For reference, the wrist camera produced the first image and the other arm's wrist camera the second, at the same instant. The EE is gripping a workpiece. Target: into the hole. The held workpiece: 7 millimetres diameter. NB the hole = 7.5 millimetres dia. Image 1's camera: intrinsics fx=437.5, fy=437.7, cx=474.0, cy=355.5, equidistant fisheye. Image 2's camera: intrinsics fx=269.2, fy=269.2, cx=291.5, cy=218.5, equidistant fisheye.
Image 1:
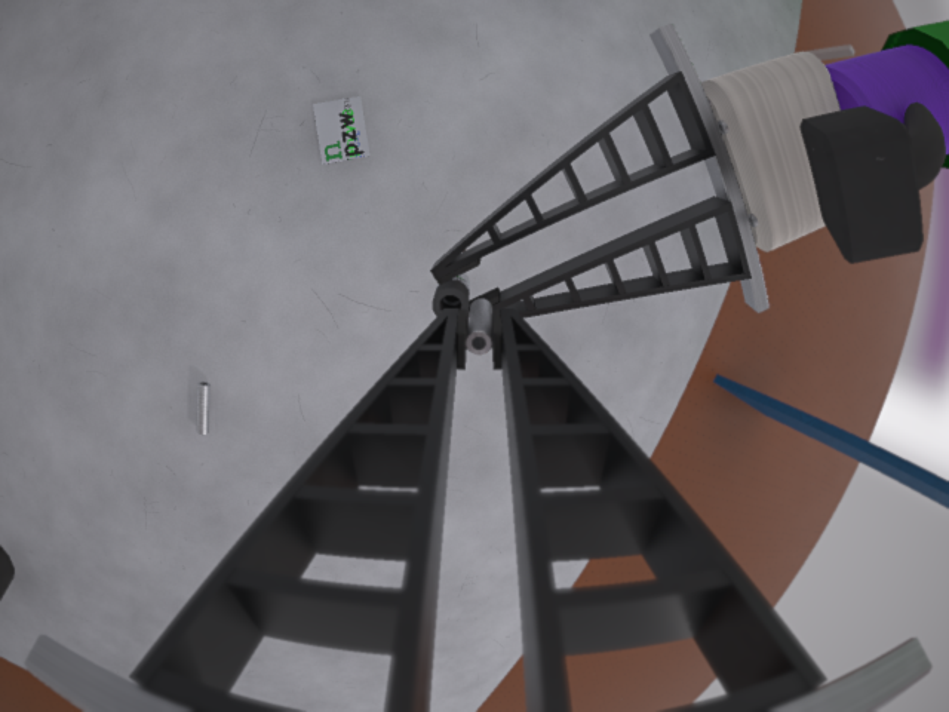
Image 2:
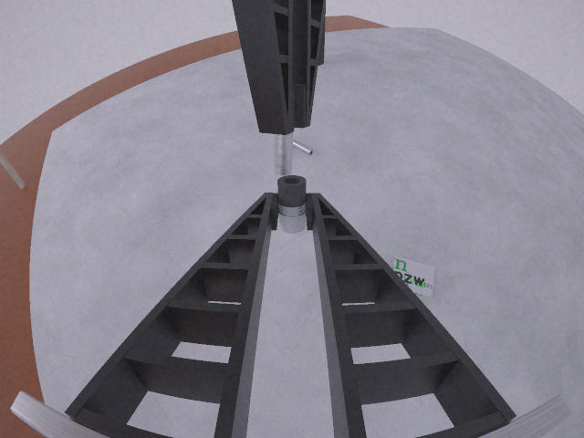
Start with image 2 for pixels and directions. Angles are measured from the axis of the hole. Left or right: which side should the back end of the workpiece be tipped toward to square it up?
Left
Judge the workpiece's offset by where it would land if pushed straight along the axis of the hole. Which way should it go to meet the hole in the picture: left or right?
Right
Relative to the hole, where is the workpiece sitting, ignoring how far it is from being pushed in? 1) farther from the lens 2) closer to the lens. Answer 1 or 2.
2
